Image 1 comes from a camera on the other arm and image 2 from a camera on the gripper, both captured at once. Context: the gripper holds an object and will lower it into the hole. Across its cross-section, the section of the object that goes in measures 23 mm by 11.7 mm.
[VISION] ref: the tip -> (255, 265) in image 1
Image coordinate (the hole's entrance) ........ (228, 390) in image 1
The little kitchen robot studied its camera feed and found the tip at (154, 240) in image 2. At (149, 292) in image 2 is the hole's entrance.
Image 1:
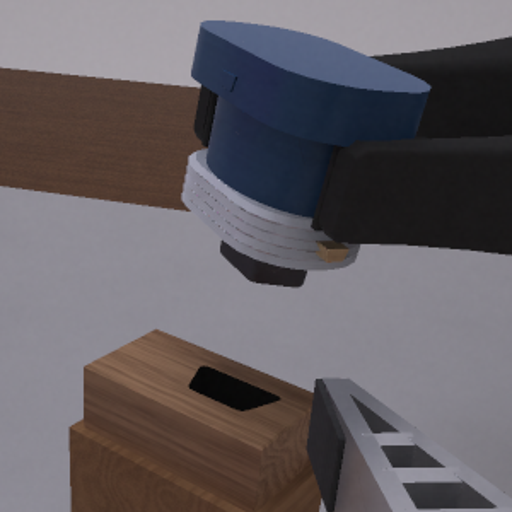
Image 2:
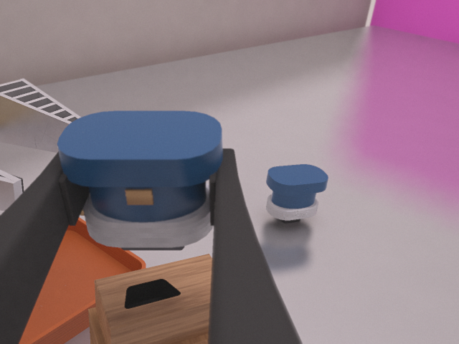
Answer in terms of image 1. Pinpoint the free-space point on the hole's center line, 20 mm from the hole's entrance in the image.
(236, 314)

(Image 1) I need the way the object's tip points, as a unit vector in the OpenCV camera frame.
[-0.17, 0.81, 0.56]

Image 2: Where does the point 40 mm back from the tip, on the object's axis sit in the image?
(143, 145)

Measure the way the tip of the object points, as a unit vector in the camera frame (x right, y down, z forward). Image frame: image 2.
[0.00, 0.84, 0.54]

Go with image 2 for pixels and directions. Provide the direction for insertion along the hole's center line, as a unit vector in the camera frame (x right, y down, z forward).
[-0.10, 0.88, 0.47]

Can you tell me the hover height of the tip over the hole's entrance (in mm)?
30 mm

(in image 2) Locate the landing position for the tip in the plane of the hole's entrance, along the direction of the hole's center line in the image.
(153, 301)

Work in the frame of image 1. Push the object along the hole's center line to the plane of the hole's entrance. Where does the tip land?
(242, 382)

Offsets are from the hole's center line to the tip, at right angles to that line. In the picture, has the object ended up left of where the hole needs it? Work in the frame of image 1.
No

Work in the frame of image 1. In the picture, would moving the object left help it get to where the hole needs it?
Yes

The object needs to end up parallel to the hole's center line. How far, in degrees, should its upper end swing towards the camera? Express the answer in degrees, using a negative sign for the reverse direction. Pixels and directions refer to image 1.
-2

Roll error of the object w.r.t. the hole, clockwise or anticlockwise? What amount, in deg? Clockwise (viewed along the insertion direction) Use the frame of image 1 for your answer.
Clockwise, 26°

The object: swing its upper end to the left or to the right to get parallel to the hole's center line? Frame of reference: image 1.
Left

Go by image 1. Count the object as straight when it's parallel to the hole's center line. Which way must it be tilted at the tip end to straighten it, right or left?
right

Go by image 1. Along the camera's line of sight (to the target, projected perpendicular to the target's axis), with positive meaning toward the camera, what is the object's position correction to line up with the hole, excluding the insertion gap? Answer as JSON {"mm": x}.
{"mm": 4}

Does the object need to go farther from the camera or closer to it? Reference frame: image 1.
Closer to the camera, by 4 mm.

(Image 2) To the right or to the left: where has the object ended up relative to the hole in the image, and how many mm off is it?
To the right, 1 mm

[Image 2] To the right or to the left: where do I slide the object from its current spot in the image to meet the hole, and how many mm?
To the left, 1 mm
